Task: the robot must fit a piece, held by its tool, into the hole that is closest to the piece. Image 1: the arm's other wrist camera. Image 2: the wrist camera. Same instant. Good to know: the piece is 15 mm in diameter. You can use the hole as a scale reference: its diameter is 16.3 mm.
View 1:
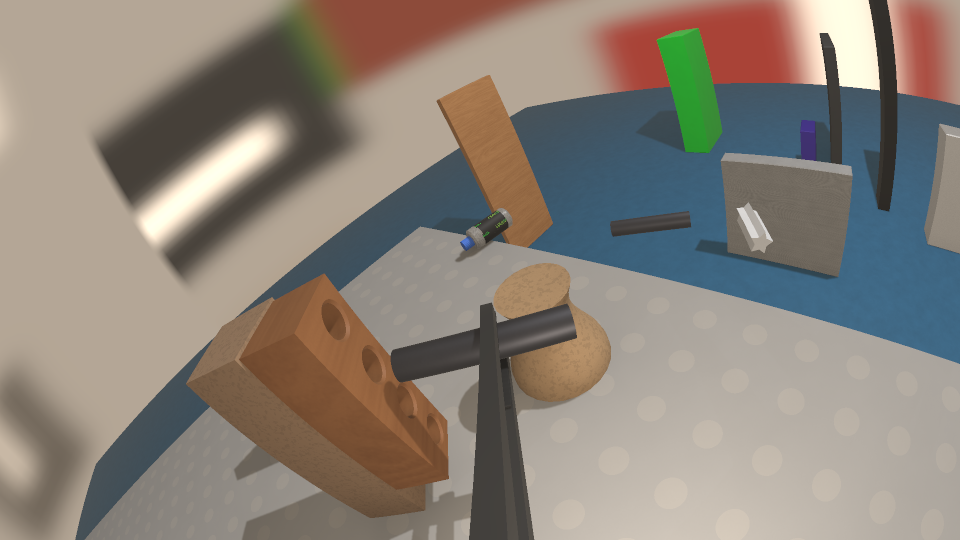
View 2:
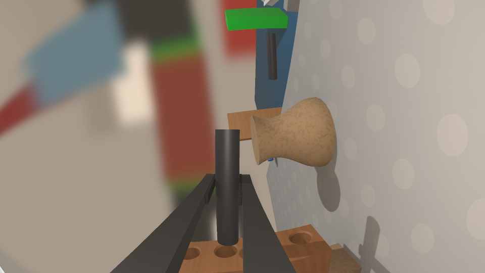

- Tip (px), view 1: (398, 365)
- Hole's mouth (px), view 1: (374, 364)
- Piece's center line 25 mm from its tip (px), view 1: (451, 353)
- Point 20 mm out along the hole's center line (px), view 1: (411, 350)
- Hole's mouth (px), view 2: (226, 250)
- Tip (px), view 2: (227, 240)
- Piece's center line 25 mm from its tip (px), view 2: (227, 209)
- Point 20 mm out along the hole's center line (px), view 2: (221, 228)
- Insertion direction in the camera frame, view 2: [0.13, 0.99, 0.06]
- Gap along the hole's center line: 11.2 mm
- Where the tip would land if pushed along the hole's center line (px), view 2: (230, 251)
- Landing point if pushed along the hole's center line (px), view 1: (377, 373)
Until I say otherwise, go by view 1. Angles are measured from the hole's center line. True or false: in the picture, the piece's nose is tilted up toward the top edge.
True
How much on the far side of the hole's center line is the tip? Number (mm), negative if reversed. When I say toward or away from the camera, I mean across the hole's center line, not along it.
-0.4
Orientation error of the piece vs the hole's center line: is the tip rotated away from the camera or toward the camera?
Toward
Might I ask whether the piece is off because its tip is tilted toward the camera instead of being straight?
Yes
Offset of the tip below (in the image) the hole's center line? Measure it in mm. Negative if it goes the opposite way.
4.1
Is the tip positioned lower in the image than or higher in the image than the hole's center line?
Lower
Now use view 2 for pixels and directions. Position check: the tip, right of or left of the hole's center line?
Right
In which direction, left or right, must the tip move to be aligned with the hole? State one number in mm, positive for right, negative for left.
-2.6
